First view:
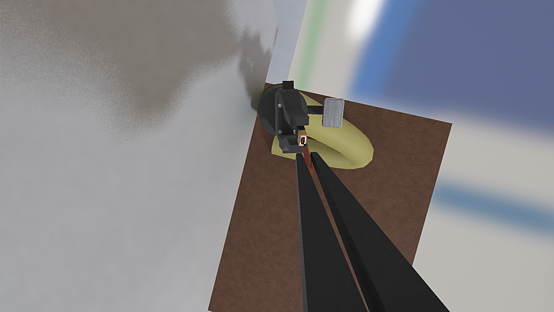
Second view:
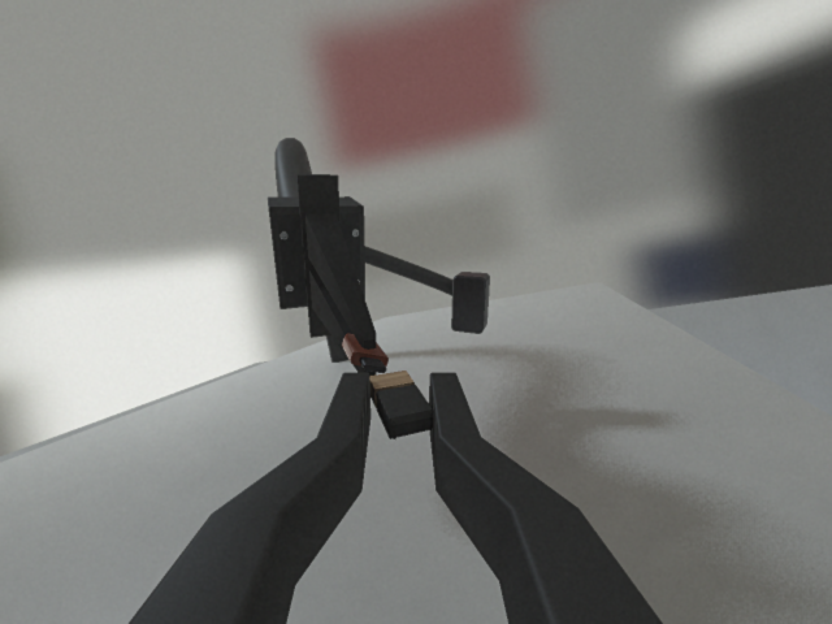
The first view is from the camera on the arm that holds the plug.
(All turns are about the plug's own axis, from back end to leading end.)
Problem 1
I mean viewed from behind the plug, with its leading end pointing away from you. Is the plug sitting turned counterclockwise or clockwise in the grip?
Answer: counterclockwise
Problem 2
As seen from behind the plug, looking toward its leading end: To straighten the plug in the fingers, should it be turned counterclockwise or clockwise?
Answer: clockwise
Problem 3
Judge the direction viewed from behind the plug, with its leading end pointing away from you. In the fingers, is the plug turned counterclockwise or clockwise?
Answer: counterclockwise
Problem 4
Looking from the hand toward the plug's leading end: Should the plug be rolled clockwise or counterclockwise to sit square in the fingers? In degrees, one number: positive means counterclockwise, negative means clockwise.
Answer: -19
